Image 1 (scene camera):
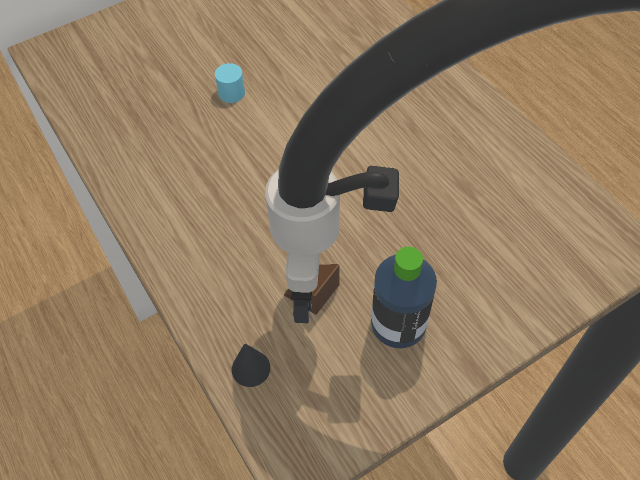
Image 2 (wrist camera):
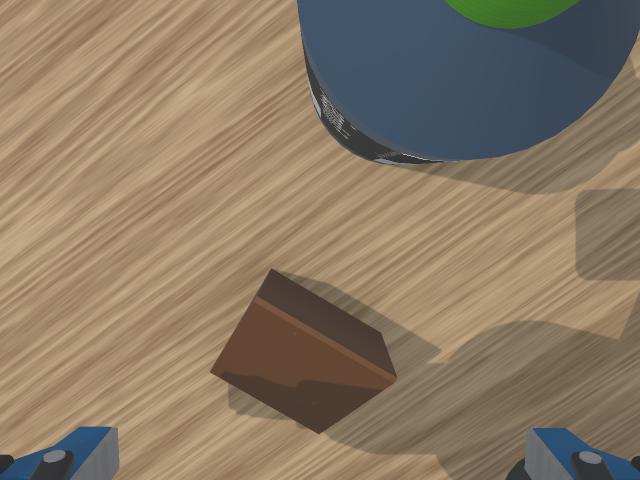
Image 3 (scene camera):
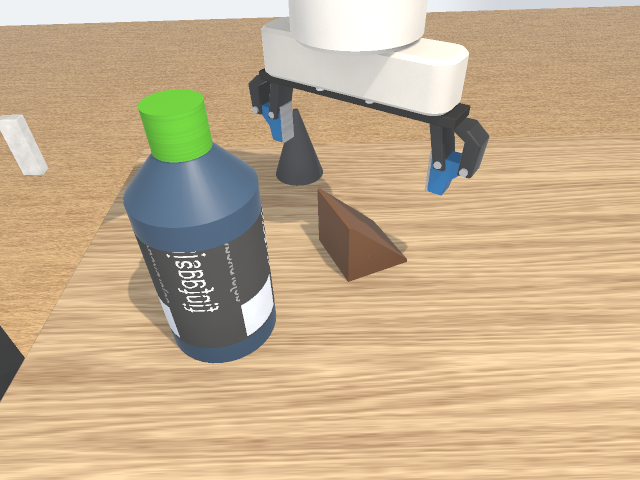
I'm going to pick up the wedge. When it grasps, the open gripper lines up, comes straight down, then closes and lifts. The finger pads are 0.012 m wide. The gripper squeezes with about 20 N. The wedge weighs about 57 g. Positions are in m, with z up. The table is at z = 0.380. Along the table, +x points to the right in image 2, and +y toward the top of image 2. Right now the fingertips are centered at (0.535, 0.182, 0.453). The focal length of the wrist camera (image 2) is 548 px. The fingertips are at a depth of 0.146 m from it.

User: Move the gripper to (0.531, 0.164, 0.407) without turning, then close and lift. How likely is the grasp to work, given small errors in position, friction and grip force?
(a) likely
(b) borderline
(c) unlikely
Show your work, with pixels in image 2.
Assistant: Open fingertips: (157, 429) and (462, 430)
Their height above the table: 0.027 m
Way in: clear.
Between the pads: nothing. They close 0.002 m to the side of it.
Answer: c

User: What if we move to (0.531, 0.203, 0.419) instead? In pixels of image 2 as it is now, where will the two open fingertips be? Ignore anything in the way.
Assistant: (143, 331) and (476, 332)

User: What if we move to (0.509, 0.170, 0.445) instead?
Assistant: (37, 473) and (418, 474)

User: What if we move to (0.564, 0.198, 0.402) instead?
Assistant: (250, 332) and (555, 332)

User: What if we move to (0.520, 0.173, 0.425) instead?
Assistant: (104, 428) and (442, 429)
